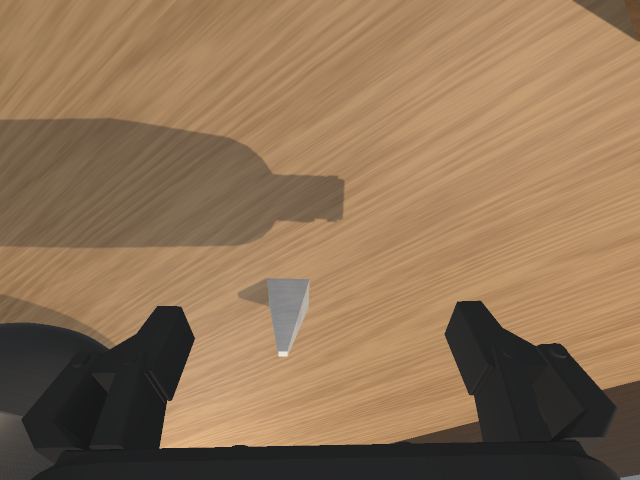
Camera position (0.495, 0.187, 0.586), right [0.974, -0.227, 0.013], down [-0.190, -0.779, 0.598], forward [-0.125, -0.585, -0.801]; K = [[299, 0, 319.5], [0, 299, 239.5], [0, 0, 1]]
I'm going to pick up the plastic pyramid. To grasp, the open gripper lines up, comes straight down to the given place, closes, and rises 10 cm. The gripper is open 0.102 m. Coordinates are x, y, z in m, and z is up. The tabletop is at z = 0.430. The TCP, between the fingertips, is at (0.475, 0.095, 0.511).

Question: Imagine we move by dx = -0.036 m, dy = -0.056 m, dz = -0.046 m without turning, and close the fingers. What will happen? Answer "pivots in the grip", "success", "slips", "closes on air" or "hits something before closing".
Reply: success

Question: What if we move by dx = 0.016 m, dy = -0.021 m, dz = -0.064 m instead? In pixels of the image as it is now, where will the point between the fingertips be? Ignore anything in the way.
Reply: (353, 251)

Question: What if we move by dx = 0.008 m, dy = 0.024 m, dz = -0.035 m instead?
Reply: (323, 217)

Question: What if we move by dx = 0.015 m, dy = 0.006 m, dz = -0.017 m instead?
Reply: (351, 273)

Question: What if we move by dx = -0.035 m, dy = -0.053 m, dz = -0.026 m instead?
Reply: (281, 350)
